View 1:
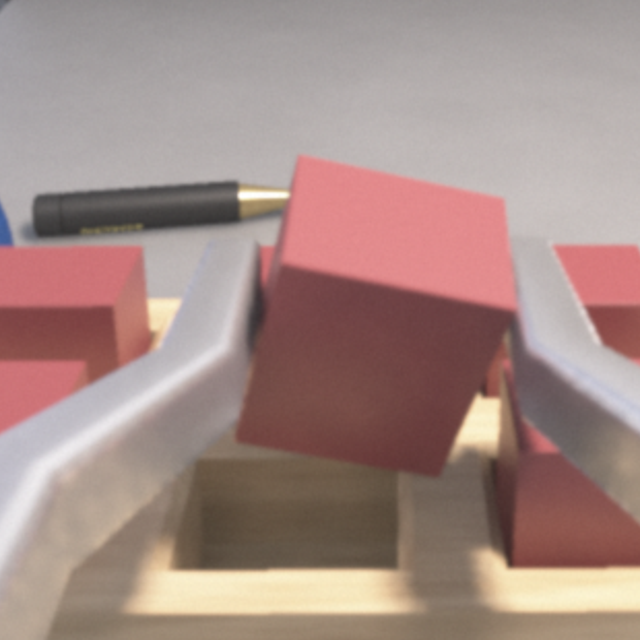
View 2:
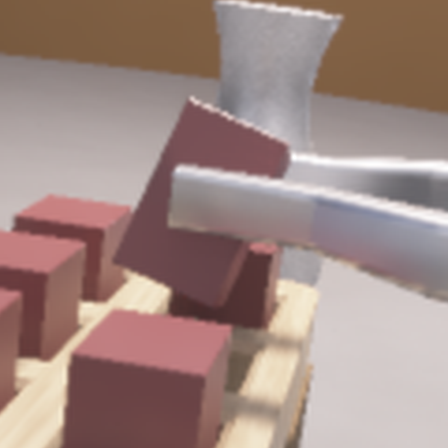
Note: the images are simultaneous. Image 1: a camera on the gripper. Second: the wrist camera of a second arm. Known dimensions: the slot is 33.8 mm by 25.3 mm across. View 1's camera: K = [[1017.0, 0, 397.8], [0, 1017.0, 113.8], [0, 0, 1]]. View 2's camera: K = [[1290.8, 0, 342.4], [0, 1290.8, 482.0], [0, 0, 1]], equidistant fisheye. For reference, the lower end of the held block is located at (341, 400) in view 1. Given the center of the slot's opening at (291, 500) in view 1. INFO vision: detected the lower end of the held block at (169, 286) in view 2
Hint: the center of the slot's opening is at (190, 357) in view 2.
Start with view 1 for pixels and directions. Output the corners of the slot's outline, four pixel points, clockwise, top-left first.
(196, 448), (398, 447), (400, 560), (165, 561)
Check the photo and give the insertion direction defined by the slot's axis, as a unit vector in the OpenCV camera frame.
[0.00, 0.94, 0.33]
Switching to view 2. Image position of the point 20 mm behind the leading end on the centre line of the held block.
(208, 203)
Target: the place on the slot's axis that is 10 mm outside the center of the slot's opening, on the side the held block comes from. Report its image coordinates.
(196, 313)
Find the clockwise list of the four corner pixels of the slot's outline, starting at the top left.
(149, 328), (258, 346), (238, 391), (116, 370)
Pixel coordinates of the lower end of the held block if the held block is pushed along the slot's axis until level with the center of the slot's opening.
(162, 342)
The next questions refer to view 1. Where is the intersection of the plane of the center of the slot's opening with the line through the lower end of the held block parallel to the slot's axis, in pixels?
(343, 466)
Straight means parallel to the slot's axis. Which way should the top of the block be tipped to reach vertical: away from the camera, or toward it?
away
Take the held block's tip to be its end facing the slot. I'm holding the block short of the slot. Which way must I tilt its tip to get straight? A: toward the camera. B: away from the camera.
A
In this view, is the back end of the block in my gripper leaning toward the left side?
No
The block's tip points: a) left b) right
a
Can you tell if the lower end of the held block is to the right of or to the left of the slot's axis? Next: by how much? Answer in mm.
8 mm right
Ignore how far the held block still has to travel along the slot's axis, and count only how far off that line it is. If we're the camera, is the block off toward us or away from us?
away from us
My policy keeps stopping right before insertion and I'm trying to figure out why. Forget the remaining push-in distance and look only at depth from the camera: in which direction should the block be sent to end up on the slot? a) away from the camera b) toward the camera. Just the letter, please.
b
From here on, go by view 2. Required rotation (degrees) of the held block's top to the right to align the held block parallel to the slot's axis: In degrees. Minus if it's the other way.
-17
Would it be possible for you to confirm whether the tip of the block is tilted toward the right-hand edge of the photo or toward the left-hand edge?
It is tilted toward the left-hand edge.
